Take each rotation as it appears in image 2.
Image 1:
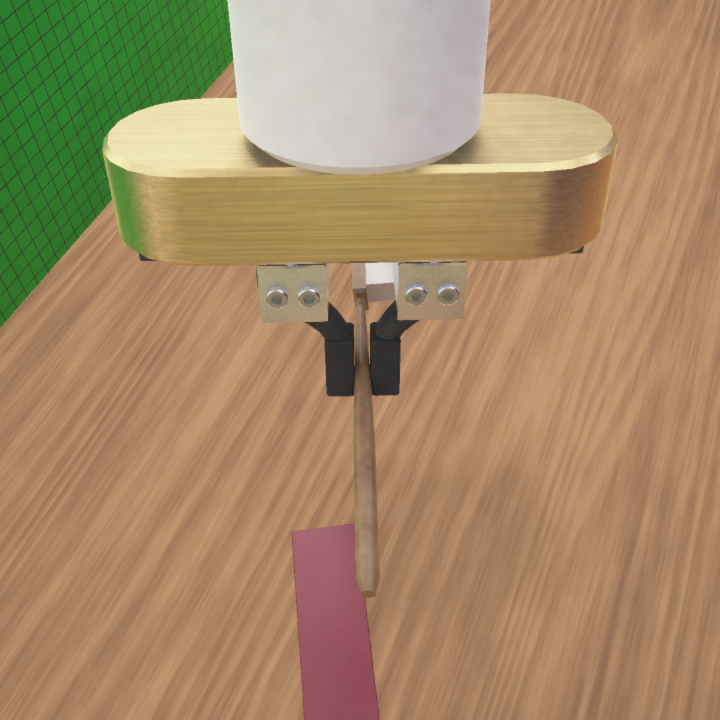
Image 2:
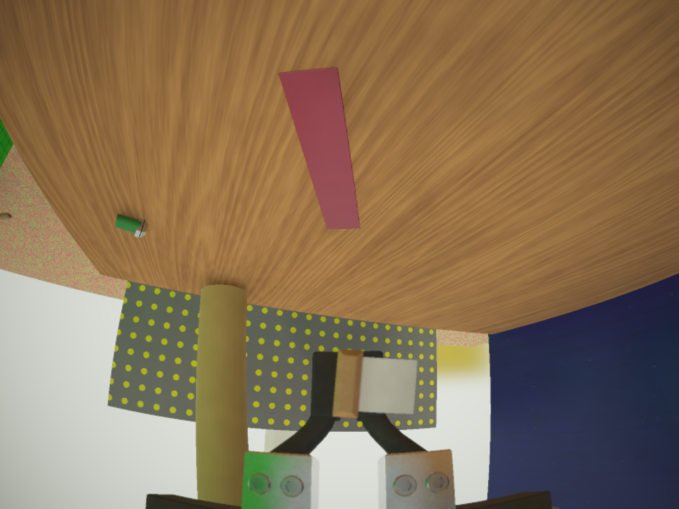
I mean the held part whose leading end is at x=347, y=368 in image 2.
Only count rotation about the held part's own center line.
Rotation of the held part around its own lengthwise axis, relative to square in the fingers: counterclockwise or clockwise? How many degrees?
5 degrees clockwise
